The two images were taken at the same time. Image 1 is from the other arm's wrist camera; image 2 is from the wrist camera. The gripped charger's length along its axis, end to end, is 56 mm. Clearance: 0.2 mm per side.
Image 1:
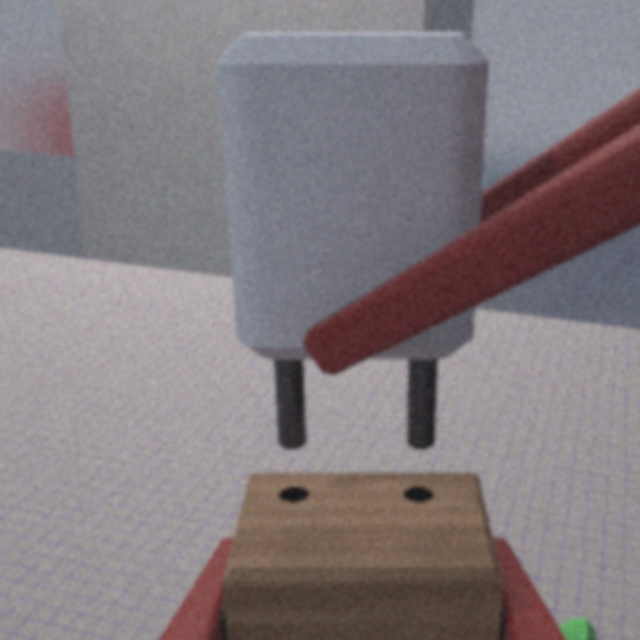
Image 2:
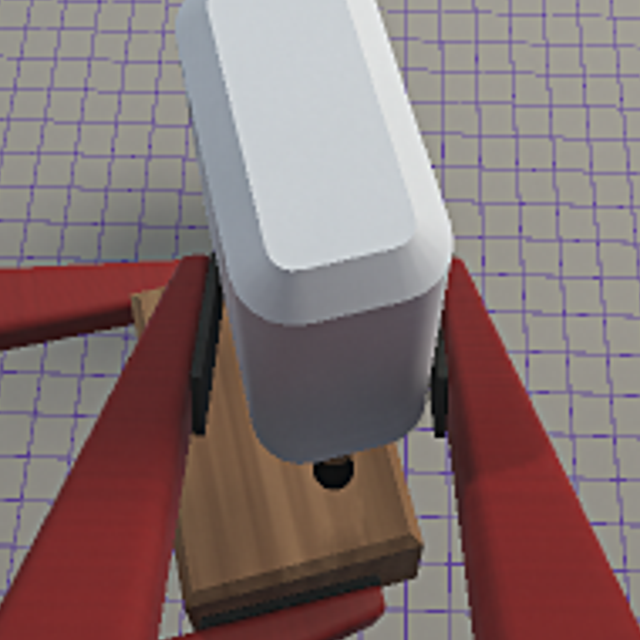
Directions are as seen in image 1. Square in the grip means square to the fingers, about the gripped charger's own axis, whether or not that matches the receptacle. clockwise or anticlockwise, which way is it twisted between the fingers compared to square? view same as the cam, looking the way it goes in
anticlockwise
